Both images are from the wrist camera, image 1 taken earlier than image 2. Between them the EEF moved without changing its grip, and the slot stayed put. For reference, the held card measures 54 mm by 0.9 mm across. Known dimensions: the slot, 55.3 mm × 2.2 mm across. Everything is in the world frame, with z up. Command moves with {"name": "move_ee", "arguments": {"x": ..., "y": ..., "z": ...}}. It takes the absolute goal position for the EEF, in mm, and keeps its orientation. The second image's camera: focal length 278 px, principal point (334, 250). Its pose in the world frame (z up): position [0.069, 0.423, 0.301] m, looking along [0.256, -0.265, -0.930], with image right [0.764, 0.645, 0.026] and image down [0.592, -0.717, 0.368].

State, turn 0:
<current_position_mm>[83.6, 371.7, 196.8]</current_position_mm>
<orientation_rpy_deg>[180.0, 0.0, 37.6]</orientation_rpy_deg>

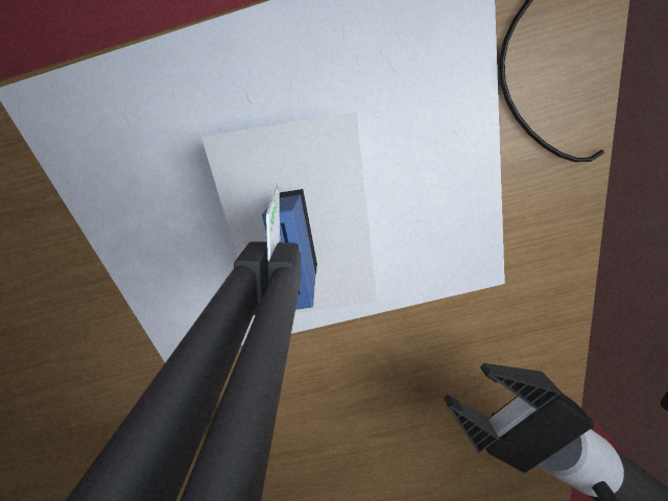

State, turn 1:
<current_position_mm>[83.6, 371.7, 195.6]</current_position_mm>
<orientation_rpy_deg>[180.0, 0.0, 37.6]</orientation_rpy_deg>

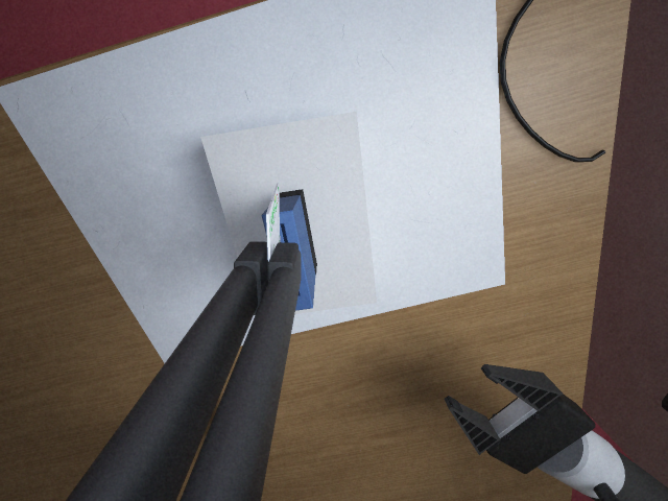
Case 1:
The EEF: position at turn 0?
[83.6, 371.7, 196.8]
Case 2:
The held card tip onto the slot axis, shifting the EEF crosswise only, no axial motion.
{"name": "move_ee", "arguments": {"x": 105.5, "y": 354.6, "z": 195.6}}
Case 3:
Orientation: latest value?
[180.0, 0.0, 37.6]
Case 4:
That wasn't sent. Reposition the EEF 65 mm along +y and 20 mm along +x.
{"name": "move_ee", "arguments": {"x": 103.6, "y": 436.7, "z": 195.6}}
